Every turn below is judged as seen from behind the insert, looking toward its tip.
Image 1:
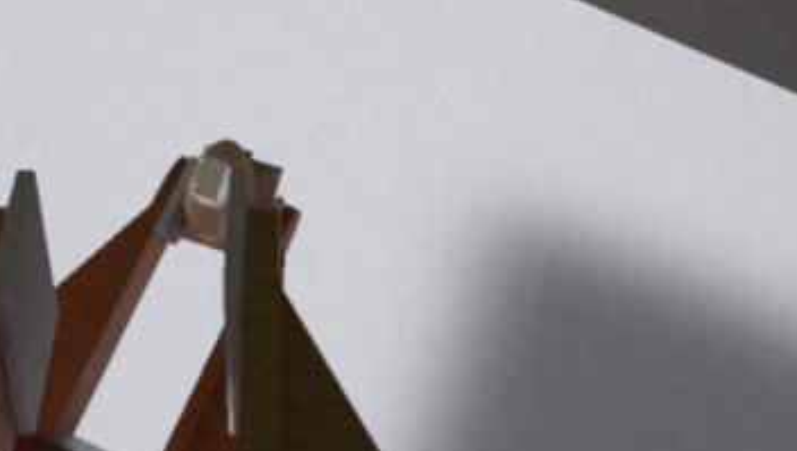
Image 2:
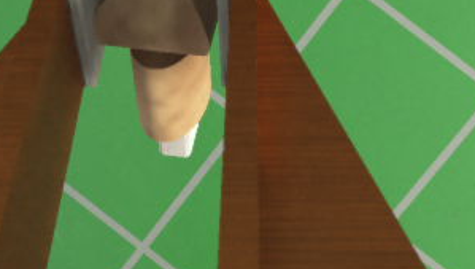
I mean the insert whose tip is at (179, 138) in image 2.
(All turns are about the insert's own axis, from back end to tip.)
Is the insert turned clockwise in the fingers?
yes

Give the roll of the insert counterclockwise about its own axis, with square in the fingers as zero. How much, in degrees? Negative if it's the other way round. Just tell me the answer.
-8
